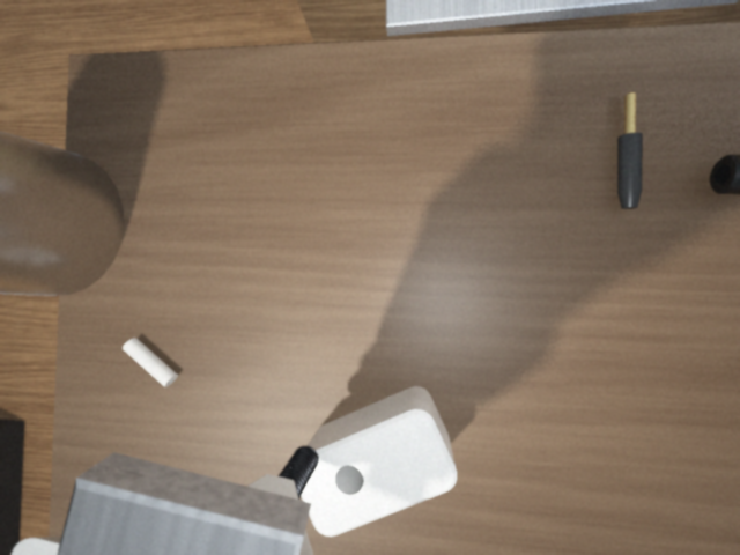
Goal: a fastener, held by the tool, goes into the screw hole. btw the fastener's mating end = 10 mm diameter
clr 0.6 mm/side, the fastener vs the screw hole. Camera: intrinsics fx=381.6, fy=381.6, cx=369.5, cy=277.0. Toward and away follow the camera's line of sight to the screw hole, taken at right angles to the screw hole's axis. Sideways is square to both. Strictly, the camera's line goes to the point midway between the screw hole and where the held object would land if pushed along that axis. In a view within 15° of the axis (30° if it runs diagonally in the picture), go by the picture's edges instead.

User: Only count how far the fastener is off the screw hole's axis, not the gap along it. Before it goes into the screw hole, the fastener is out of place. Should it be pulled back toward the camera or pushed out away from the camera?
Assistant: Pushed out
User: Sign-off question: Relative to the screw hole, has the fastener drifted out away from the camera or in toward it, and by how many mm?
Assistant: In toward the camera, 2.5 mm
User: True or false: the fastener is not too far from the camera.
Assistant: True
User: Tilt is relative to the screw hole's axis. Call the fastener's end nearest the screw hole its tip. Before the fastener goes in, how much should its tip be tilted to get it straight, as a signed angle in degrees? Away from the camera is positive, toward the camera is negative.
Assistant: +9°
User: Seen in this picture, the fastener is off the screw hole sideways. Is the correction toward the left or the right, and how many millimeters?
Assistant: Toward the right, 17.5 mm
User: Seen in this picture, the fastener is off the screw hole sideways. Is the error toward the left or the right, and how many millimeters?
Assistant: Toward the left, 17.5 mm
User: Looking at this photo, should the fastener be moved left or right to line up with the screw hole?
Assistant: It should be moved right.
